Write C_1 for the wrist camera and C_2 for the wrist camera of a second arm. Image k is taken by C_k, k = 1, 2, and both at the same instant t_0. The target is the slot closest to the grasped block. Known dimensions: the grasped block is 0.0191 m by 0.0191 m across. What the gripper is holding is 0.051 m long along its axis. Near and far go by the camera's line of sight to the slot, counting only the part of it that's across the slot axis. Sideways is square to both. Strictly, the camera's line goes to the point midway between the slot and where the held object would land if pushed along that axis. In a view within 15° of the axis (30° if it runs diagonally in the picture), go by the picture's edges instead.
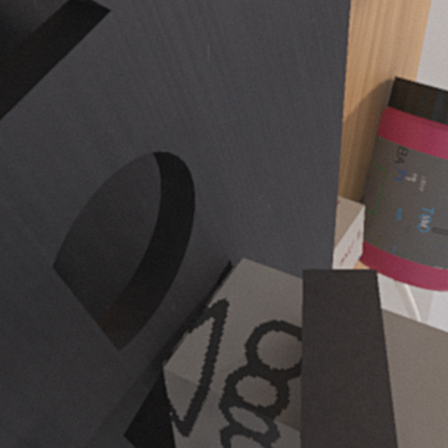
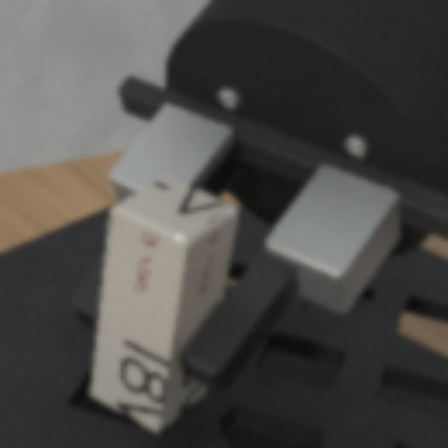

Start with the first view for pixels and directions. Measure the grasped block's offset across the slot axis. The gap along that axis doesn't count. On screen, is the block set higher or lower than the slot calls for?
higher
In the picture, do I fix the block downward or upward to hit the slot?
Fix it downward in the picture.
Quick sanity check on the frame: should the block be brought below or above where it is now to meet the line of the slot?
Below
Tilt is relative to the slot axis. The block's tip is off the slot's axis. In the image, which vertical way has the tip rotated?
Down
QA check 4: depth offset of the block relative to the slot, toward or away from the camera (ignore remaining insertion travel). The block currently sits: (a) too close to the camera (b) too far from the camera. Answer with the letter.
a
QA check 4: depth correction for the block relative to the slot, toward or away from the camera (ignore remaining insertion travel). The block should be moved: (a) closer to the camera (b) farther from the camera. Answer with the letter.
b
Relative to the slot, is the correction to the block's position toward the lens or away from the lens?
Away from the lens
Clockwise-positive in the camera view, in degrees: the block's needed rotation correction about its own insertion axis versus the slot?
-17°
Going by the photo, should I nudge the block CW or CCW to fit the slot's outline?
Nudge it 17° CCW.
